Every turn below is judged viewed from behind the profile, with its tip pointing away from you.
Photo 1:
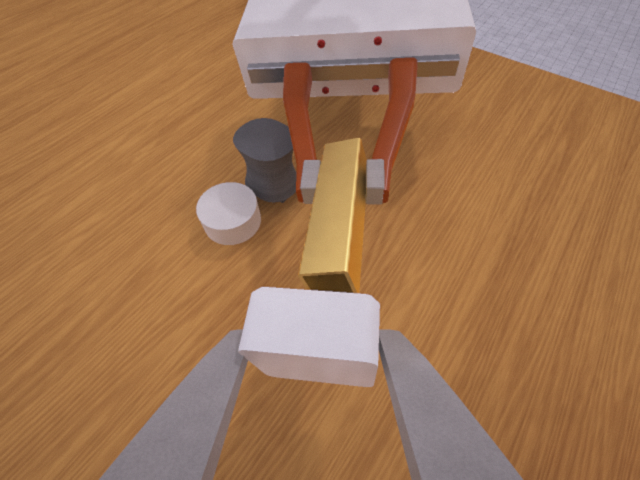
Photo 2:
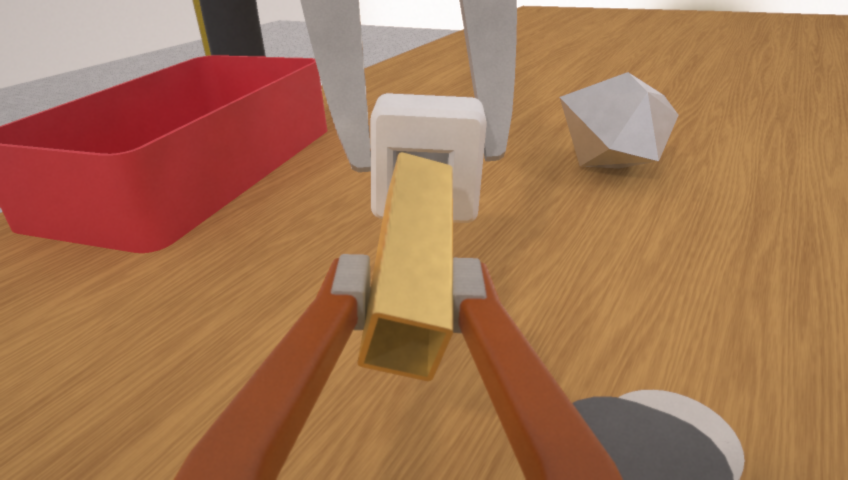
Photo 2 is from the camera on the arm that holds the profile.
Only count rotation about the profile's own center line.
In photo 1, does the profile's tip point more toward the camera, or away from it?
toward

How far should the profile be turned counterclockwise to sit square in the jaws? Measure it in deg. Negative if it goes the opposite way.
+13

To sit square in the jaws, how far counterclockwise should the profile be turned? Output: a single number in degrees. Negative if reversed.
+13
